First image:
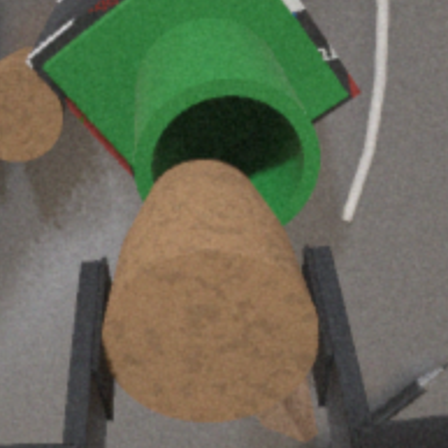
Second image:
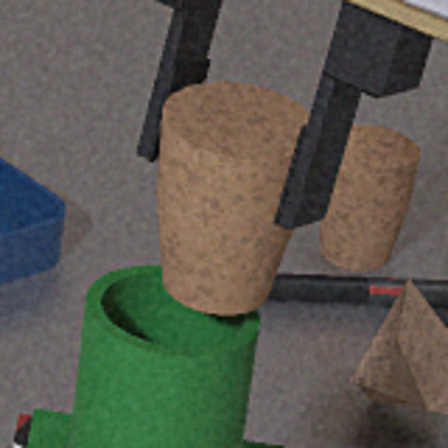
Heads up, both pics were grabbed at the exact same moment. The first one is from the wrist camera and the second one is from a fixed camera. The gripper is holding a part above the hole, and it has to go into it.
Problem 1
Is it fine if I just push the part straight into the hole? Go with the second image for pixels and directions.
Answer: Not yet. Swing the part's back end 4° to the far side, pivoting on its leading end. Move the part 8.5 mm left and 2.2 mm to the near side. Then push it straight in.
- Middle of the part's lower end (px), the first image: (203, 212)
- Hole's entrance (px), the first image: (228, 167)
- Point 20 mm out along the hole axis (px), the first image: (240, 217)
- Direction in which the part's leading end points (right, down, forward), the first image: [-0.07, -0.52, 0.85]
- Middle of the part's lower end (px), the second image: (215, 284)
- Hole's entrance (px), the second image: (172, 309)
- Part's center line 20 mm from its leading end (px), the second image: (226, 208)
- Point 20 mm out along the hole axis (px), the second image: (182, 230)
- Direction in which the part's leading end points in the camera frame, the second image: [-0.03, 0.89, 0.45]
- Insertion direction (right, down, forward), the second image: [-0.04, 0.92, 0.39]
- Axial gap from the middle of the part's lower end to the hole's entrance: 6.6 mm
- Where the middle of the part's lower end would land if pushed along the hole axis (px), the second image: (211, 310)
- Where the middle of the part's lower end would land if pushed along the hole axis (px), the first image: (200, 196)
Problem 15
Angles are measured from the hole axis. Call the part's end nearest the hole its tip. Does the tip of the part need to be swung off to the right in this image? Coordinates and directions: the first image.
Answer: No.
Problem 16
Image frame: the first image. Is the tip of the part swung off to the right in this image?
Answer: Yes.
